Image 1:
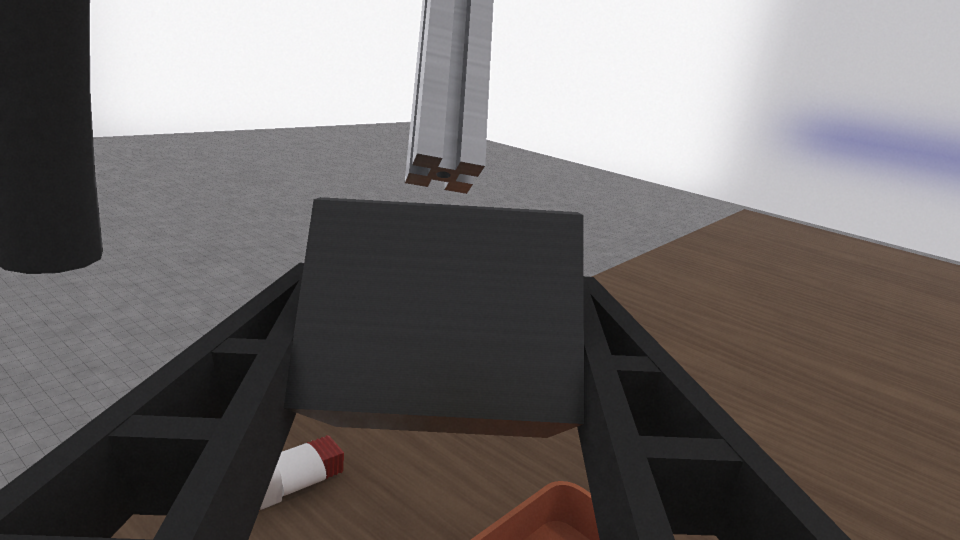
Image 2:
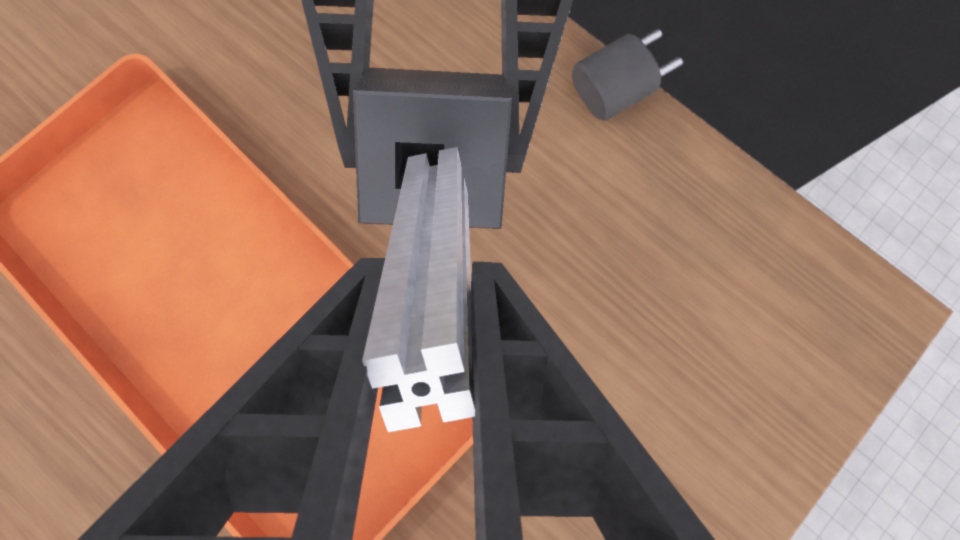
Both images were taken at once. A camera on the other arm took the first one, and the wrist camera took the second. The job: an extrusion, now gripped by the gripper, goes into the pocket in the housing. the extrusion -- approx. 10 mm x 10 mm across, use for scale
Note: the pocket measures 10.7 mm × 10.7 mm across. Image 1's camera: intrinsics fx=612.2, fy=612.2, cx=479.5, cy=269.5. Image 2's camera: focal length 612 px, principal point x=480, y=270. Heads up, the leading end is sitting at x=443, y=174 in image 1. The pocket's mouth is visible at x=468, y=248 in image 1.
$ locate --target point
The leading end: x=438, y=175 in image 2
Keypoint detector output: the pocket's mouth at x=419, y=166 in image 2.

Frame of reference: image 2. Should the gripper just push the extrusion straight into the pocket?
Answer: Not yet. Turn the extrusion 15° clockwise, as seen from its rear end. Shift the extrusion 4 mm left and 2 mm to the far side. Then slide it straight in.

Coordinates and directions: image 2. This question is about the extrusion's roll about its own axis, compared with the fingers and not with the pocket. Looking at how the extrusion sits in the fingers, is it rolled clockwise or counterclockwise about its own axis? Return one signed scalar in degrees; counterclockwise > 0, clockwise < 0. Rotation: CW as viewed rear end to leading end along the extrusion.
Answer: 15

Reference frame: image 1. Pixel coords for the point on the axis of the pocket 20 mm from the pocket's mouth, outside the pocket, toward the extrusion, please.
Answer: x=475, y=128

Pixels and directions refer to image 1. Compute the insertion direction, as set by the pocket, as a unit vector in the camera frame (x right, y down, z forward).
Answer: [-0.05, 0.95, -0.31]

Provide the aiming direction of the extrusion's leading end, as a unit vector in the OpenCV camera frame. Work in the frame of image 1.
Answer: [-0.05, 0.95, -0.31]

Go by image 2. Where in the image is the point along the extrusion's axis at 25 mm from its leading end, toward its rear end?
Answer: x=434, y=227

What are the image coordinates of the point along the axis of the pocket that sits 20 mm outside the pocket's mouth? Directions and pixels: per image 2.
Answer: x=413, y=201

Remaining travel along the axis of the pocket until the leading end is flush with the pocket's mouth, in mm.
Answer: 11 mm

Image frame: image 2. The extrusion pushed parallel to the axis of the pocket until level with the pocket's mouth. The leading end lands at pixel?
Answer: x=439, y=158

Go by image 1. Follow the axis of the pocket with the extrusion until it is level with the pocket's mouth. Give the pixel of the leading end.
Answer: x=438, y=241

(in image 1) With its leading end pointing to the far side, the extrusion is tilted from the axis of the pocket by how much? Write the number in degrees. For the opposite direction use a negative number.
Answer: 0
